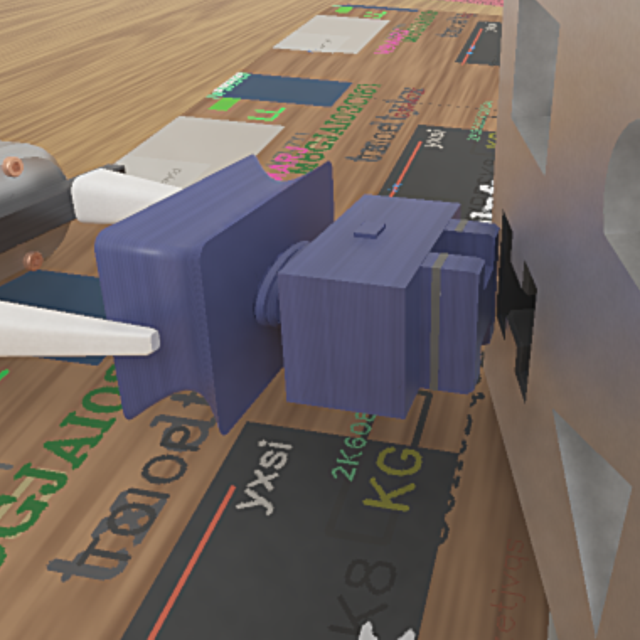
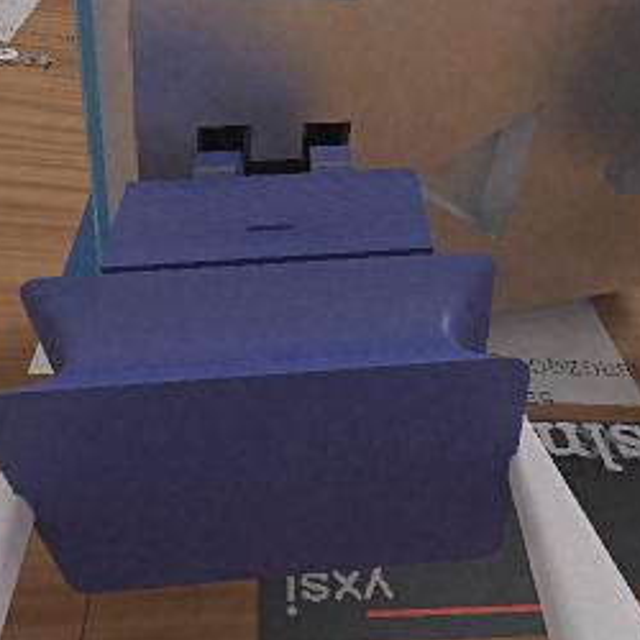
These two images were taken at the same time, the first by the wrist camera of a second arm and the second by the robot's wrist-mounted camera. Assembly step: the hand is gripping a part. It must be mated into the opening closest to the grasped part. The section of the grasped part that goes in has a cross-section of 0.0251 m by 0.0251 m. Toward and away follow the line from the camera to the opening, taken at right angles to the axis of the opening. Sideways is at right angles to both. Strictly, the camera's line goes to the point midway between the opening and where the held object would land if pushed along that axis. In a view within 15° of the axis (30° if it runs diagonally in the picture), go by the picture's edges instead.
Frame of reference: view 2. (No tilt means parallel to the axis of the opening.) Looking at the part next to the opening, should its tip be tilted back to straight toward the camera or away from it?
Its tip should be tilted back toward the camera.
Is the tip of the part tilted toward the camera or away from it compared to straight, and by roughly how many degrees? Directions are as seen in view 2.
Away from the camera, 10.8°
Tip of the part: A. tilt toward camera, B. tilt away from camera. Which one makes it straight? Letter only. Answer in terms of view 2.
A
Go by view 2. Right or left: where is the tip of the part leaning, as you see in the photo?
right
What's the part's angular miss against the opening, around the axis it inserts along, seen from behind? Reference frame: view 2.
10.9 degrees counterclockwise
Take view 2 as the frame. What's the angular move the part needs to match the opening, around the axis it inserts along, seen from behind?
10.9 degrees clockwise
